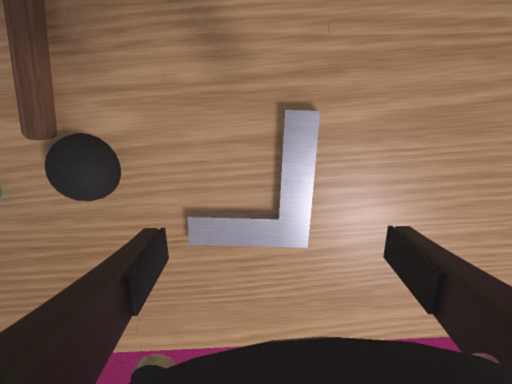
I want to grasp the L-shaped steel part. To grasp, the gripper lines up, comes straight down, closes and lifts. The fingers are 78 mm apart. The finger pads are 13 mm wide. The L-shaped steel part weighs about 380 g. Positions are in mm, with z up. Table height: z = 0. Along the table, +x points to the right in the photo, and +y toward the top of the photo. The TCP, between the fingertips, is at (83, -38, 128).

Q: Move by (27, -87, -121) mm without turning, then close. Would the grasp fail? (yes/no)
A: yes

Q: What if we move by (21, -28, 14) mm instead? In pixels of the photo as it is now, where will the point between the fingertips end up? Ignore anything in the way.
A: (336, 335)
